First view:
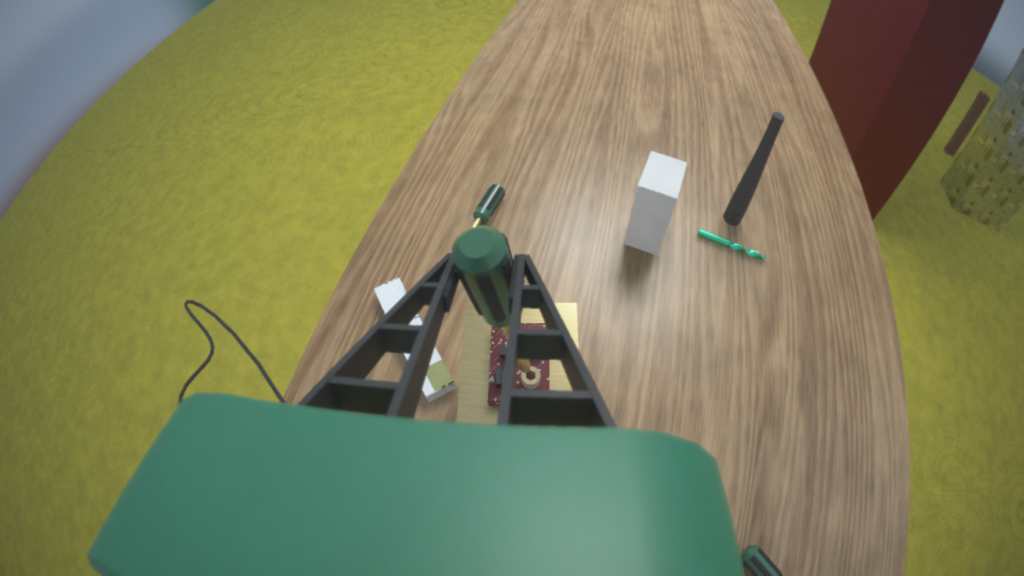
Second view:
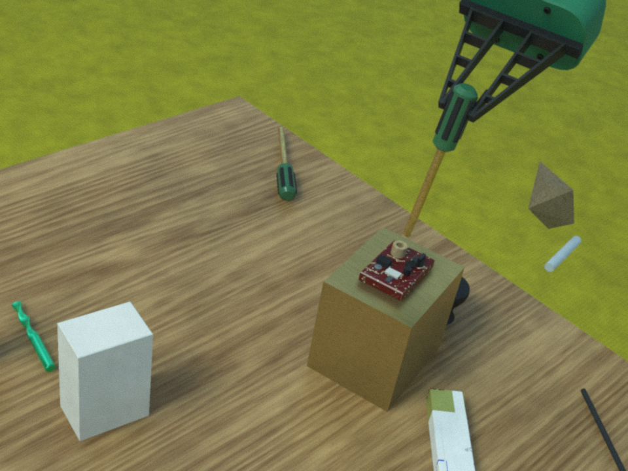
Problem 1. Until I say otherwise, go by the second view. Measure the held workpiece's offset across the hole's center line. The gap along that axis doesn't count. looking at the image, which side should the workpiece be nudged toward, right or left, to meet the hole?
left

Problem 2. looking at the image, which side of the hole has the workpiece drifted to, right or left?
right

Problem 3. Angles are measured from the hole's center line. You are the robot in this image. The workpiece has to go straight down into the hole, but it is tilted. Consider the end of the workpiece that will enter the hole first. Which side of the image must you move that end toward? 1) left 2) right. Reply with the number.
2

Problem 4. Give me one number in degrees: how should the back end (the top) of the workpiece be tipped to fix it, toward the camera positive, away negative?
+2.5°
